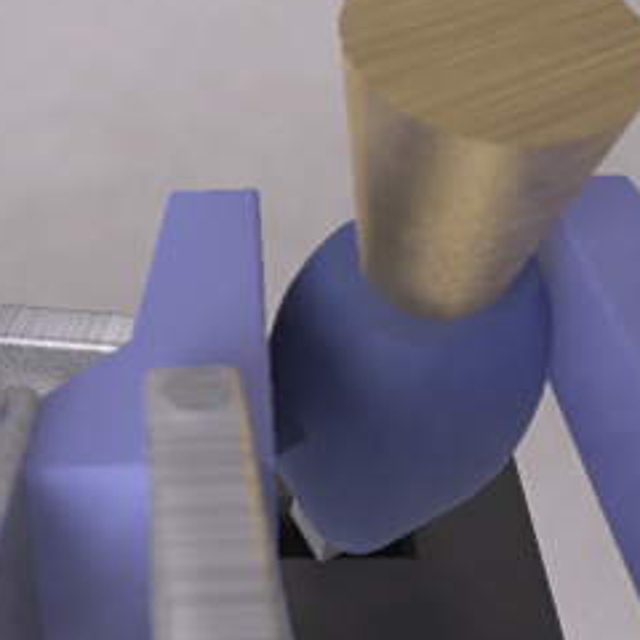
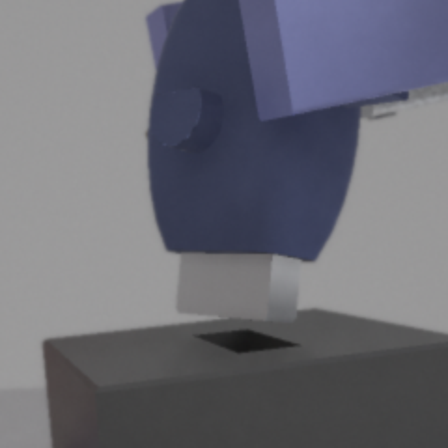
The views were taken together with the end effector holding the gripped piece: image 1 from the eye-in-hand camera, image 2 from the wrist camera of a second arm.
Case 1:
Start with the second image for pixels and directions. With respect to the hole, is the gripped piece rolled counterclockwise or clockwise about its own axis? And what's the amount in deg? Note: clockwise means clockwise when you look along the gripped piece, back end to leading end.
Counterclockwise, 29°
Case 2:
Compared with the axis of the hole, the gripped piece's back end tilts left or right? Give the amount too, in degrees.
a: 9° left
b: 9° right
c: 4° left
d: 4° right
b
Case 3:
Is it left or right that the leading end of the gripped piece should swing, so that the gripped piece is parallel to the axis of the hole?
Right
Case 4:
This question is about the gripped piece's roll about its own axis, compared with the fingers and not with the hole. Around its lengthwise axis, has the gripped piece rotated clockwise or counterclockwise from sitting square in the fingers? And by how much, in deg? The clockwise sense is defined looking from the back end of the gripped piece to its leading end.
Counterclockwise, 28°
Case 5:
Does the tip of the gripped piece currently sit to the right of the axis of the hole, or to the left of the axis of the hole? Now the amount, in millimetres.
Left, 1.1 mm
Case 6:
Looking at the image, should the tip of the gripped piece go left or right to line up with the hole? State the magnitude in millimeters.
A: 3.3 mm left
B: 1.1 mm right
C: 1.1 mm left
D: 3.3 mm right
B
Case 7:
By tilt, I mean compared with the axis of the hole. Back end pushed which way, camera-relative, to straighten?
Toward the camera.
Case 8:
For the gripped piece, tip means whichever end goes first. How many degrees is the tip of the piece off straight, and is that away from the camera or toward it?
8°, toward the camera
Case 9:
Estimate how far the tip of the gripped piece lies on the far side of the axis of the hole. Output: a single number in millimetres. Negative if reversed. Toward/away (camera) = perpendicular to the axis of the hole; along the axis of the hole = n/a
2.7
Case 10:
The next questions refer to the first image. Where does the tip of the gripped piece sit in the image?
(362, 509)
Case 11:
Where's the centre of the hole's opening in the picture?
(334, 526)
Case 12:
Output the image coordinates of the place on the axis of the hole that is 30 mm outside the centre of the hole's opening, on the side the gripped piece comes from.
(350, 315)
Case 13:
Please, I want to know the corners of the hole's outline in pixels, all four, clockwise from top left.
(255, 495), (407, 495), (418, 558), (257, 558)
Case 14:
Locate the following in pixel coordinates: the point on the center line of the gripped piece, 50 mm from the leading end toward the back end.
(452, 196)
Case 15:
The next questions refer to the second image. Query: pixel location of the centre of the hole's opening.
(243, 340)
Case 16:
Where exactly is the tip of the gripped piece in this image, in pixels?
(233, 318)
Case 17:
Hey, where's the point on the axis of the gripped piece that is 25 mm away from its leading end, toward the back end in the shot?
(251, 123)
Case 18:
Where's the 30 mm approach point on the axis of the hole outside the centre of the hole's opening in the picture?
(227, 94)
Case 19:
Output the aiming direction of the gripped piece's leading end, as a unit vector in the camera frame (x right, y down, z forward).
[-0.09, 1.00, 0.01]
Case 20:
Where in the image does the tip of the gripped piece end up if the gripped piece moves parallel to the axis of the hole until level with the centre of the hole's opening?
(234, 337)
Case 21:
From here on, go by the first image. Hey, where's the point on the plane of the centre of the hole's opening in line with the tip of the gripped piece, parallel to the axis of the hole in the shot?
(361, 525)
